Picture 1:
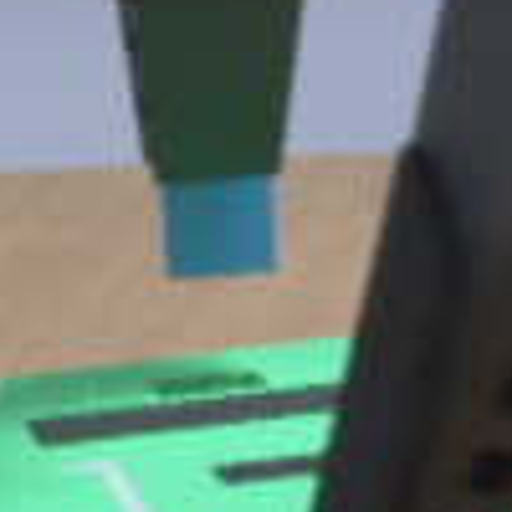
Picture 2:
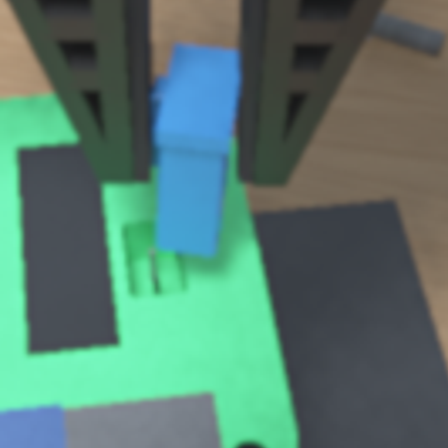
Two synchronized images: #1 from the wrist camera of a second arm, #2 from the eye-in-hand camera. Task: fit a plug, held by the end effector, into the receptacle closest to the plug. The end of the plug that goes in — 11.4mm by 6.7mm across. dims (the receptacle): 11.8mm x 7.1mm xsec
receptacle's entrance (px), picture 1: [208, 383]
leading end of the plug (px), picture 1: [221, 271]
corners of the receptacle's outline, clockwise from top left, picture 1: [146, 382], [254, 369], [272, 385], [160, 399]
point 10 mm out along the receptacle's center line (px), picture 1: [205, 288]
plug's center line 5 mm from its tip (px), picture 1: [219, 223]
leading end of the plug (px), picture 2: [192, 215]
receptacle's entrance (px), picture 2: [153, 257]
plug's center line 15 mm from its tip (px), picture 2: [198, 122]
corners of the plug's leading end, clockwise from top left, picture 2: [169, 175], [227, 182], [215, 258], [155, 250]
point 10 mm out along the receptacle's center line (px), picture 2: [152, 203]
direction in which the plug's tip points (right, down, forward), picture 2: [-0.06, 0.64, 0.77]
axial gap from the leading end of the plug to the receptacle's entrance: 11 mm
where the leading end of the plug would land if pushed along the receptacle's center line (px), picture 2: [191, 272]
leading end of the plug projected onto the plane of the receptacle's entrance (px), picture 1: [224, 371]

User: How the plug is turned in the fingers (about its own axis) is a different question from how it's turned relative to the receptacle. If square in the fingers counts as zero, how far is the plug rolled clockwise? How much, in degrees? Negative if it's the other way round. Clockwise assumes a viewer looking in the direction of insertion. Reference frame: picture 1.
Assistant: +6.8

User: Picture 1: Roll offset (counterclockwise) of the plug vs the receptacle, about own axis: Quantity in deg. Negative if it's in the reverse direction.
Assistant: -14.8

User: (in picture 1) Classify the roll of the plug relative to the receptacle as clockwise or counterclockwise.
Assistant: clockwise

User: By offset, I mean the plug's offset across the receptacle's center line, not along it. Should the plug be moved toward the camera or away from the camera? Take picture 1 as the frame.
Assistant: toward the camera

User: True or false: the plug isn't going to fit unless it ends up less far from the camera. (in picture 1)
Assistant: True

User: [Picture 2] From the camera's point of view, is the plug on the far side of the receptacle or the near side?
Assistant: The near side

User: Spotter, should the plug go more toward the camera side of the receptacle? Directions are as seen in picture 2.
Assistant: No

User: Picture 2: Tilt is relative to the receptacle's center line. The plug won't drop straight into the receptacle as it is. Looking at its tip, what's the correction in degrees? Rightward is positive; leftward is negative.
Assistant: +2.4°
